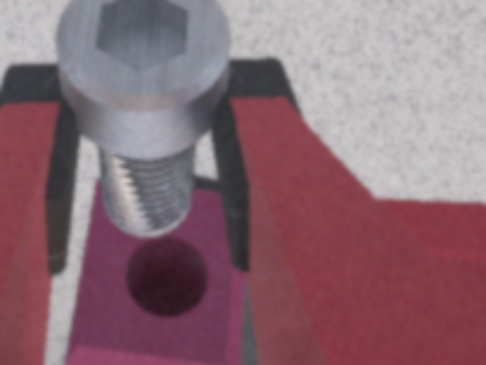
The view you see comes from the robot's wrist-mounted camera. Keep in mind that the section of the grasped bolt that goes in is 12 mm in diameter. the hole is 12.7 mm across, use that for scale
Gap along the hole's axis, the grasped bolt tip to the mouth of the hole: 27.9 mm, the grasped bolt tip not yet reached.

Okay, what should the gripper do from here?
Shift the grasped bolt 2.9 mm right and 0.7 mm away from the camera. Then guide it straight in.
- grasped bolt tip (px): (147, 195)
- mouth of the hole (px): (166, 275)
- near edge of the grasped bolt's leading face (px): (146, 237)
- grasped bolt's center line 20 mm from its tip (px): (144, 115)
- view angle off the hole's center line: 22°
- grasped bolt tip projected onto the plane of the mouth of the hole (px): (147, 279)
